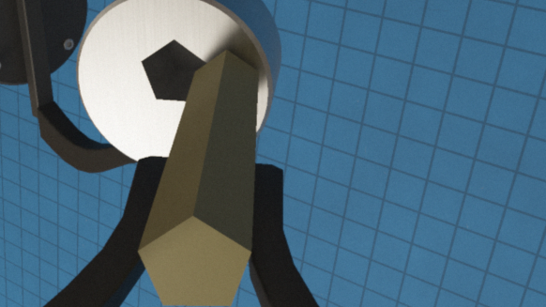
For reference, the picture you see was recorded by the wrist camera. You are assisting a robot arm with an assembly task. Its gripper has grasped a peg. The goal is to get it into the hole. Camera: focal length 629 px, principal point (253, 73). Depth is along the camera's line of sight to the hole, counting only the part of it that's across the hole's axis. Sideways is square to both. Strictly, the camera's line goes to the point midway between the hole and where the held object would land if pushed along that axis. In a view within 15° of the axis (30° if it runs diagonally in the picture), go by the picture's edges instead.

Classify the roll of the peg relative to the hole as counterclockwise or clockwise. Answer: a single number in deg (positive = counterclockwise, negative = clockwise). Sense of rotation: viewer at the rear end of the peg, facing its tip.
1.1

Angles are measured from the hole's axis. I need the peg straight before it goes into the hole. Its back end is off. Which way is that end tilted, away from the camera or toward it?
Toward the camera.

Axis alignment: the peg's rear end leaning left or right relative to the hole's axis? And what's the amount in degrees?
right, 4.3°

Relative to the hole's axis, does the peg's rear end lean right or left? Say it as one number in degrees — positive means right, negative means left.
4.3
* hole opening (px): (175, 73)
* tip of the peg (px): (227, 81)
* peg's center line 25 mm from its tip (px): (221, 115)
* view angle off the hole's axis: 26.9°
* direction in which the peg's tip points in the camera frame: [0.02, -0.35, 0.94]
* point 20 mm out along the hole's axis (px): (157, 102)
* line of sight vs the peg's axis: 21.2°
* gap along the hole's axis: 0.22 cm
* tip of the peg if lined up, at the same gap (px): (173, 76)
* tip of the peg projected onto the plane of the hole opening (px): (228, 78)
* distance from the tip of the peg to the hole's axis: 1.62 cm
